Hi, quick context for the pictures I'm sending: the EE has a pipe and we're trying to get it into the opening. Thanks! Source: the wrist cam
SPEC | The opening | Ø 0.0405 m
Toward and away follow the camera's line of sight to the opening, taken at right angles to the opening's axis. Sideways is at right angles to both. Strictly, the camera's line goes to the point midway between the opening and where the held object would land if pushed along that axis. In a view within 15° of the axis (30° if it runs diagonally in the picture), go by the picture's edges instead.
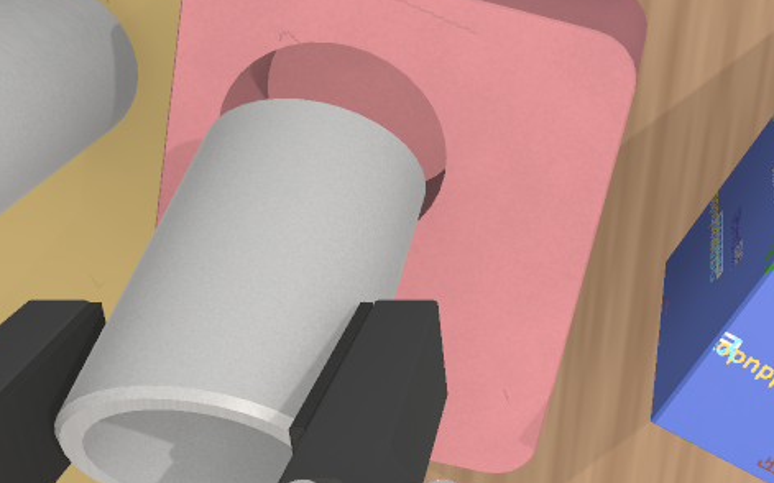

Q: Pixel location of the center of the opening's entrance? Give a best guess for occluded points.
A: (332, 148)
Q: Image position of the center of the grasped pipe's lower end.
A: (316, 173)
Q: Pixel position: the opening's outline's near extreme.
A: (396, 67)
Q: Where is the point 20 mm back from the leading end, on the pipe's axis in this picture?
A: (276, 272)
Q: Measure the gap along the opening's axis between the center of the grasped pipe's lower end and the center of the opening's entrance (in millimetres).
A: 7.1
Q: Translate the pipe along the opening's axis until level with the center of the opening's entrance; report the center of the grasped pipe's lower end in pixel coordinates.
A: (331, 153)
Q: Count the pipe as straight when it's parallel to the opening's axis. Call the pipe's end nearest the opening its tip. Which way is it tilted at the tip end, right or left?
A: left
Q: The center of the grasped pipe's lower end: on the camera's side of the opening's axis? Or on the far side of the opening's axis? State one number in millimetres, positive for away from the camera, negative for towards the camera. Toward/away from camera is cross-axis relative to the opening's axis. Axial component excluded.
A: 1.1
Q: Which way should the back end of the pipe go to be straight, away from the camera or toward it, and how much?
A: Toward the camera, 18 degrees.
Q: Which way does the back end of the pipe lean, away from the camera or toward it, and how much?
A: Away from the camera, 18 degrees.
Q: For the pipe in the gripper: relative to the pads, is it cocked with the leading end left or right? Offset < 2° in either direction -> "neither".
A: neither
